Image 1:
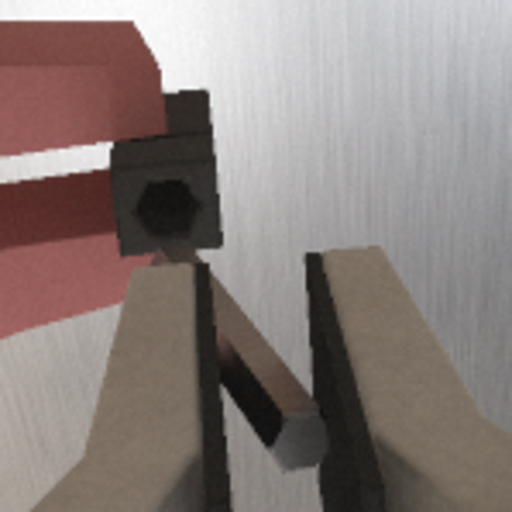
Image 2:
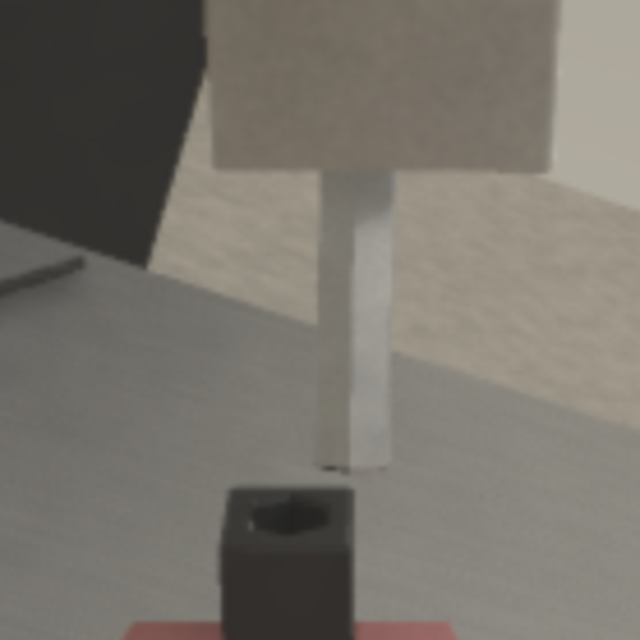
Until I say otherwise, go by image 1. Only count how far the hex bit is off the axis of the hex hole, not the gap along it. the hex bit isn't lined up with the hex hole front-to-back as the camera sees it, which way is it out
back, away from the camera
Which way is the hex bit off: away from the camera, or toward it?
away
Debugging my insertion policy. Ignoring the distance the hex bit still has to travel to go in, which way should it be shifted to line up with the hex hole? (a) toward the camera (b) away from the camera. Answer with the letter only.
a
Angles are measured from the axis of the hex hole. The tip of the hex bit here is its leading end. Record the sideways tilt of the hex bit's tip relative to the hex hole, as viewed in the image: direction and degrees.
Left, 15°
